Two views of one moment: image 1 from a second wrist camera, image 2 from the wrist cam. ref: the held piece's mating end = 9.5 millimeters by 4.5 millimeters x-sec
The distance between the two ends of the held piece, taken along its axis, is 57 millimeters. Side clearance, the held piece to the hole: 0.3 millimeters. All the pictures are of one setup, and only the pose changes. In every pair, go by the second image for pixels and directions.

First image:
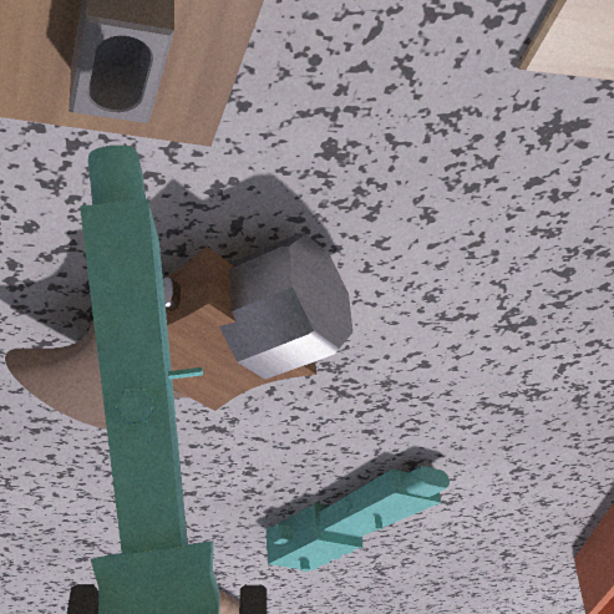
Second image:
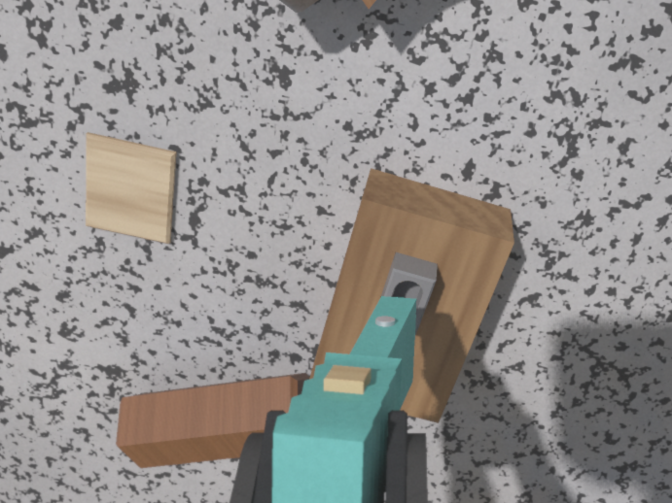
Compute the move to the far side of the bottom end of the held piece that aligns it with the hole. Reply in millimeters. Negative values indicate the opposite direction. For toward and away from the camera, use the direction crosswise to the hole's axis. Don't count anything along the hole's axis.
+1.5
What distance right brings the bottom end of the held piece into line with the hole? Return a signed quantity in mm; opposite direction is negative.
-0.2
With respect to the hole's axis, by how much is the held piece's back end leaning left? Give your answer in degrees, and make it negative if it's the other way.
+6

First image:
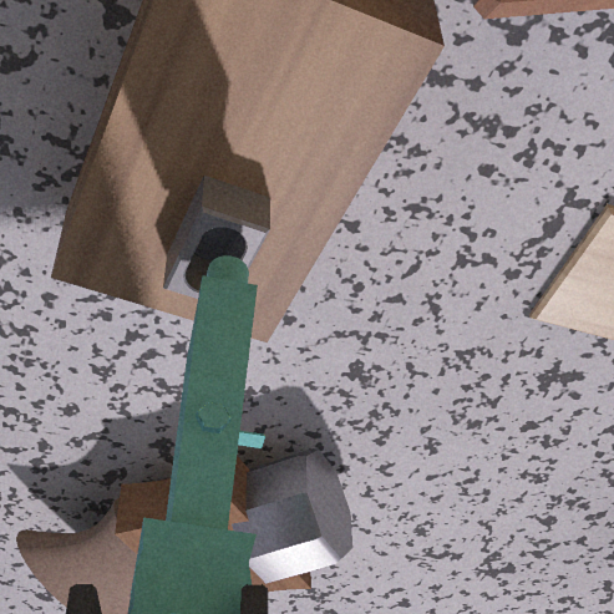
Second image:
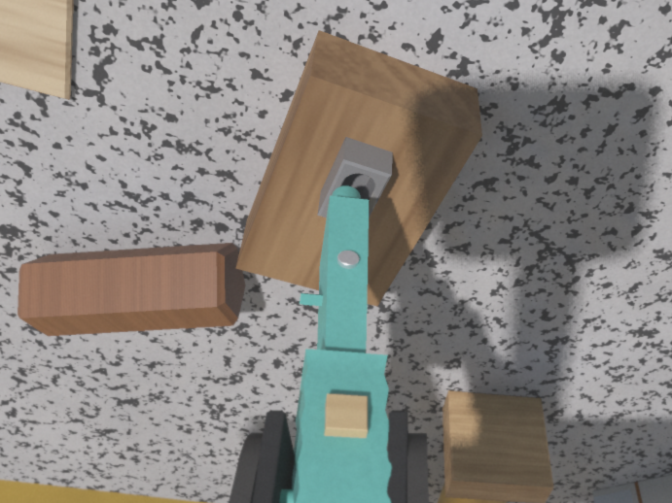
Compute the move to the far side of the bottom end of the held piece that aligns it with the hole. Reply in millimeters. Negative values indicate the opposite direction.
+0.4
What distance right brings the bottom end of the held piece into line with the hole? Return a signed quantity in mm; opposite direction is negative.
+1.3
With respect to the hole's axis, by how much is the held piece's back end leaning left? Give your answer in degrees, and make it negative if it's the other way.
-3

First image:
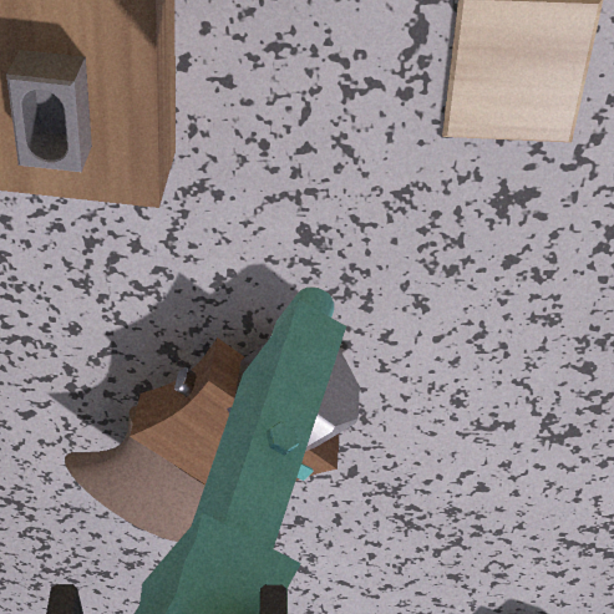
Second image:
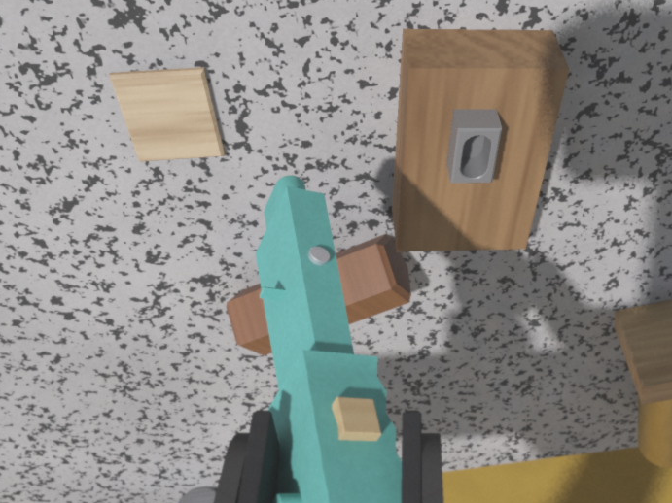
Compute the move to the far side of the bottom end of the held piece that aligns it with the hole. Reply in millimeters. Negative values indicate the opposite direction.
+12.2
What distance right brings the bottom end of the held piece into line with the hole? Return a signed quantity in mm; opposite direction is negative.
+32.5
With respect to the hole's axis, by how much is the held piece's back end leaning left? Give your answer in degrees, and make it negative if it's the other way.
-8
